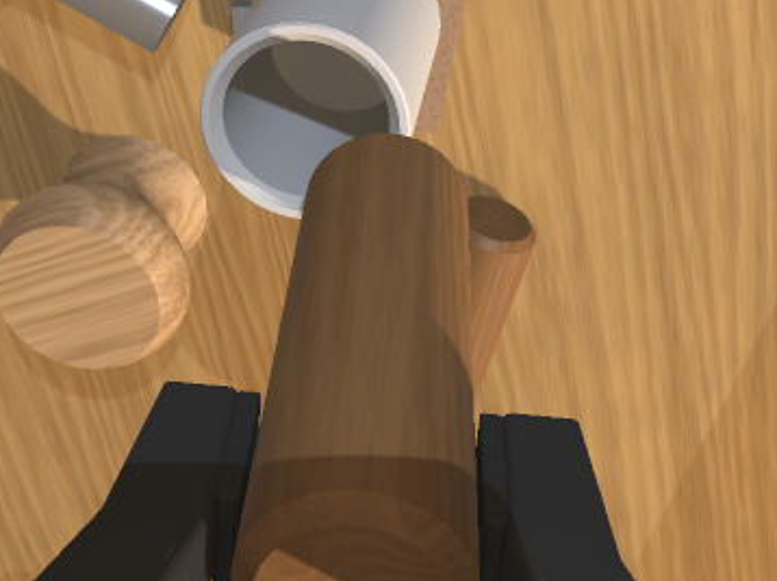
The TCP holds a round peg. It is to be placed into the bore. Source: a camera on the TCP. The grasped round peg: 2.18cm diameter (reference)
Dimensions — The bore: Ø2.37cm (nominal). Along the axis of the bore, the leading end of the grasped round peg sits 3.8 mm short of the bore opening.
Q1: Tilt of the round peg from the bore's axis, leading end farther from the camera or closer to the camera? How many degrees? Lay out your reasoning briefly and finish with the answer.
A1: Leading end at (387, 198)
50 mm back along its center line: (366, 444)
If it were straight, that would be at (323, 422)
The difference has a component of 6.4 px farther from the camera
At about 8.23 px/mm, that's 6.4 / 8.23 = 0.8 mm
Its rear end leans asin(0.8 / 50) = 1° that way, so its leading end points closer to the camera
Final answer: Closer, 1 degree
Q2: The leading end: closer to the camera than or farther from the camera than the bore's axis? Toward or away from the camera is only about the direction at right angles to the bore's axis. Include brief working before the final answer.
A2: Leading end at (387, 198), bore at (303, 124)
Gap along the axis ≈ 3.8 mm
Pushed straight in, it lands at (390, 186)
Its miss has a component of 26.6 px farther from the camera
Scale that way ≈ 6.51 px/mm
Offset = 26.6 / 6.51 = 4.1 mm
Final answer: Farther
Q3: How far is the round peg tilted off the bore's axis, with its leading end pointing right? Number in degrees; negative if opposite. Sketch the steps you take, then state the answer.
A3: Leading end at (387, 198)
50 mm back along its center line: (366, 444)
If it were straight, that would be at (323, 422)
The difference has a component of 49.0 px right
At about 9.98 px/mm, that's 49.0 / 9.98 = 4.9 mm
Its rear end leans asin(4.9 / 50) = 6° that way, so its leading end points left
Final answer: -6
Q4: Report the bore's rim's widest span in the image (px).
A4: 171 px
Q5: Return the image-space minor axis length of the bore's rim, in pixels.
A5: 153 px
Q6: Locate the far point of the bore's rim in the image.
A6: (278, 195)
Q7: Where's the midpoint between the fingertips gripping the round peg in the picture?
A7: (366, 445)
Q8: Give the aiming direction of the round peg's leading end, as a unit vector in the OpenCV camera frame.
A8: [0.07, -0.37, 0.92]
